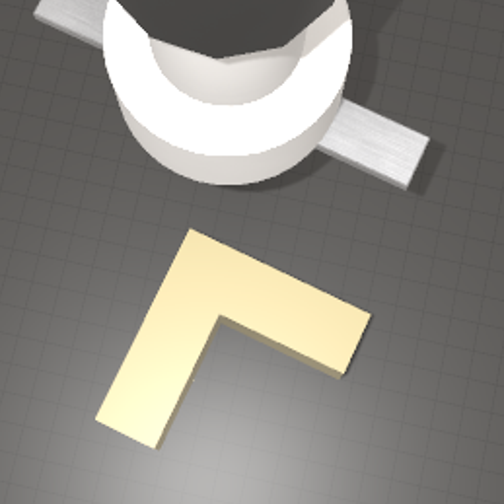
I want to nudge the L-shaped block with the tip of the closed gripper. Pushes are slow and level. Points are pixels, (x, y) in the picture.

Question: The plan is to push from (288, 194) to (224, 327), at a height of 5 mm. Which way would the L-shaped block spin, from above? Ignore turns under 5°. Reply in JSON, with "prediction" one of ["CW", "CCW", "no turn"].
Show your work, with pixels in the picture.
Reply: In the picture, it goes mostly down.
The center of mass is at (221, 332).
The push's line passes through the center of mass.
Pushing down, through the center of mass, slides it with almost no turn.
Answer: {"prediction": "no turn"}
